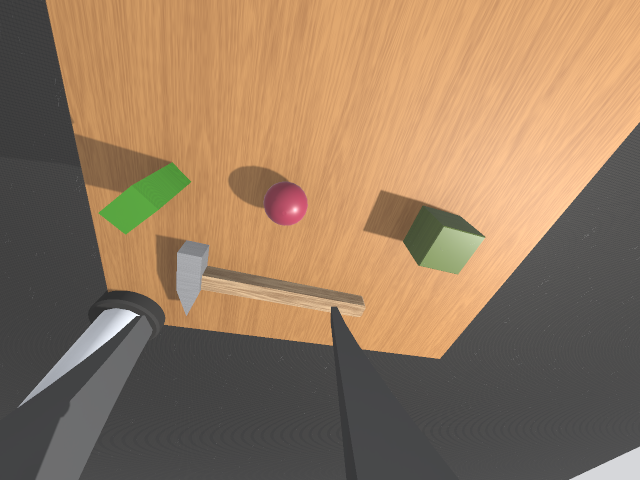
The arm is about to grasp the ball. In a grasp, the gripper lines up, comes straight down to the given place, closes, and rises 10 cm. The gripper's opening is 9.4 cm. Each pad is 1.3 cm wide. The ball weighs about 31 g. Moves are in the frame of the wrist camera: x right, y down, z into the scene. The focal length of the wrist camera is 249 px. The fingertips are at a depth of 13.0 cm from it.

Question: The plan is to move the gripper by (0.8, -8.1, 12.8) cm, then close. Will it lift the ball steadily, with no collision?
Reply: Yes.
